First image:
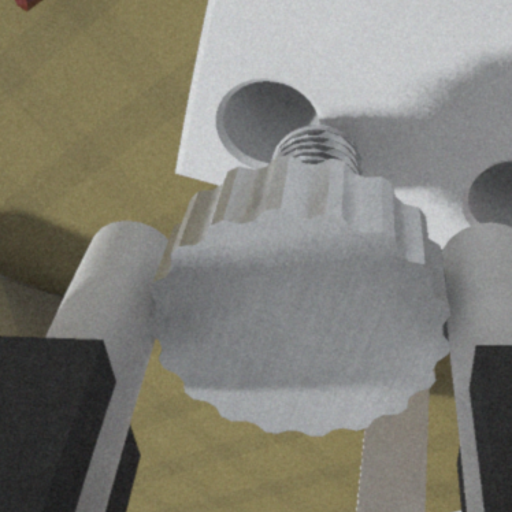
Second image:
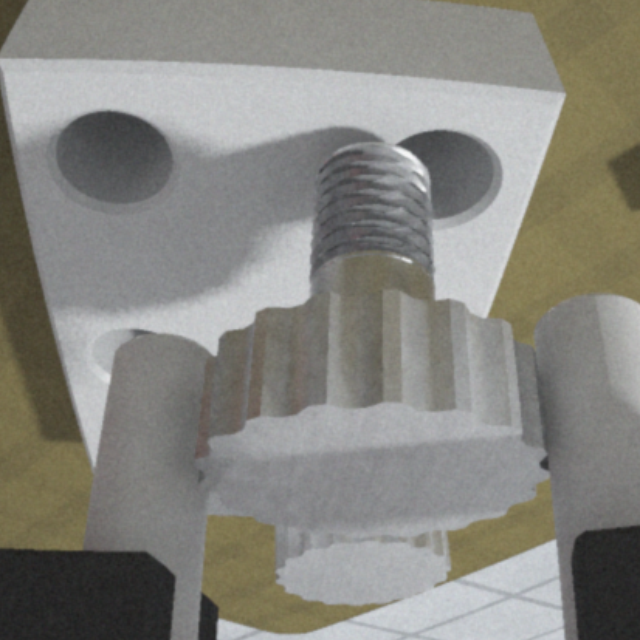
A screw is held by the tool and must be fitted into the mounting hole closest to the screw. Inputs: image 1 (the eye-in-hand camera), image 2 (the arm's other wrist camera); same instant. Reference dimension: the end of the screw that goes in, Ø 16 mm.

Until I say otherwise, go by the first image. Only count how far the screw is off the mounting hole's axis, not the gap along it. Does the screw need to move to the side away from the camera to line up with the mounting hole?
No
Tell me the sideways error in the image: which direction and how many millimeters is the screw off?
Right, 9.7 mm
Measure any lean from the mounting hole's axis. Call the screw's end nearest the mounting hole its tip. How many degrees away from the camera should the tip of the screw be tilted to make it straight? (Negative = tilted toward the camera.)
-7°
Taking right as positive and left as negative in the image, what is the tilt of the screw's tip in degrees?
-2°
